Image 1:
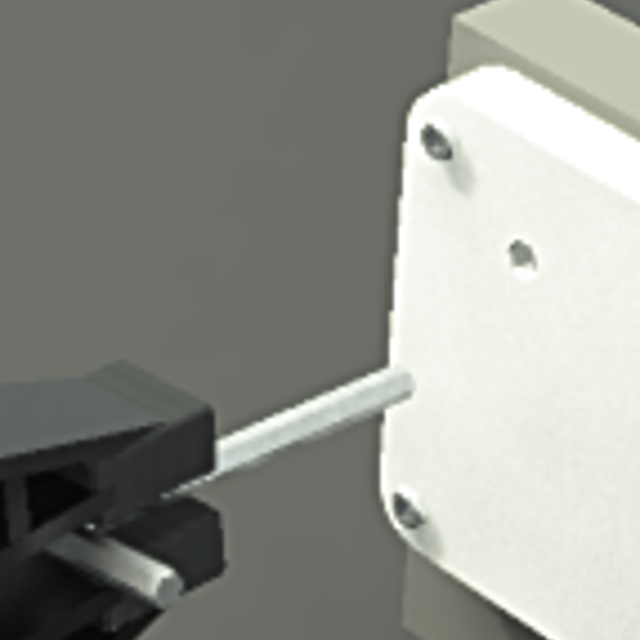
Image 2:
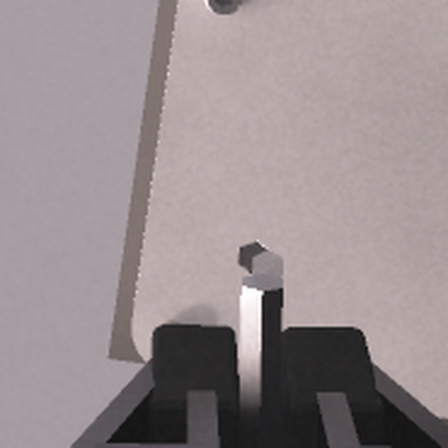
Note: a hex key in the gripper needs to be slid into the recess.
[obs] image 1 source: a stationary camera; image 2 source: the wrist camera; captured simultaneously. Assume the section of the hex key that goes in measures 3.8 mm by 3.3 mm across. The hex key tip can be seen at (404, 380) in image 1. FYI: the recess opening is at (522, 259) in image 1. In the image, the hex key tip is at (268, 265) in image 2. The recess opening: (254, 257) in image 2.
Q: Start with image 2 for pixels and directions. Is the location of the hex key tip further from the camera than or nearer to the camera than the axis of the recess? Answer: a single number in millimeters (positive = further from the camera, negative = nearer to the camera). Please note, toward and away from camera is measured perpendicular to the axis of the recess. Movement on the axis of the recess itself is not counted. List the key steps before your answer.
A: Image 2: leading end at (268, 265), recess at (254, 257)
Image 1: leading end at (404, 380), recess at (522, 259)
Let g be the gap along the axis, d the offset away from image 2's camera, and s the offset to the right in image 2
s ≈ 1.6 mm
In image 2 it looks 0.9 mm out along the axis: 0.37 g + 0.93 d - 0.01 s = 0.9
In image 1 it looks 15.5 mm out along the axis: 0.79 g + 0.53 d + 0.32 s = 15.5
Solving: g = 25.0 mm, d = -9.0 mm
=> -9.0
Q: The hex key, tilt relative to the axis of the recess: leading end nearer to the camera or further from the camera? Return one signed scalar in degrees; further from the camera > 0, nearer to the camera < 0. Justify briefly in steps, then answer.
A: Leading end at (268, 265)
30 mm back along its center line: (262, 384)
If it were straight, that would be at (277, 391)
The difference has a component of 7.8 px nearer to the camera
At about 10.16 px/mm, that's 7.8 / 10.16 = 0.8 mm
Its back end leans asin(0.8 / 30) = 2° that way, so its leading end points further from the camera
=> 2
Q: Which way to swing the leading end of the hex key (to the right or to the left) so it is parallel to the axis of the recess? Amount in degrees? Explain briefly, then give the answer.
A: Leading end at (268, 265)
30 mm back along its center line: (262, 384)
If it were straight, that would be at (277, 391)
The difference has a component of 14.8 px to the left
At about 10.93 px/mm, that's 14.8 / 10.93 = 1.4 mm
Its back end leans asin(1.4 / 30) = 3° that way, so its leading end points to the right
=> left, 3°
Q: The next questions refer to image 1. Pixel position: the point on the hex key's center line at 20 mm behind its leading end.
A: (256, 445)
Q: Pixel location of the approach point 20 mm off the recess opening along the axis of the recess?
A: (379, 325)
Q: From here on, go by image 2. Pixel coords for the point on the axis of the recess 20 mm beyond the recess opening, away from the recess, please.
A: (258, 323)
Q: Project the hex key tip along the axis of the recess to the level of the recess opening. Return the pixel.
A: (262, 188)
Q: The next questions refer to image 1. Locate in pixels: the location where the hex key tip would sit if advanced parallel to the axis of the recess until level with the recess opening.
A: (587, 294)
